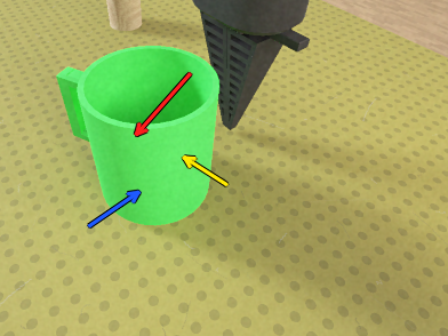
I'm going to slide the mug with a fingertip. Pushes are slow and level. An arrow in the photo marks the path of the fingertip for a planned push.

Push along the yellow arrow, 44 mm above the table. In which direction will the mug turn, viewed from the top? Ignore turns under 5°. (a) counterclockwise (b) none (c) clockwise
b

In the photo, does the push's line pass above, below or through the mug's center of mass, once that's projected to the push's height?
Through it

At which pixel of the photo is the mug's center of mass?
(145, 141)

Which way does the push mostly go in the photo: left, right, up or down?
left
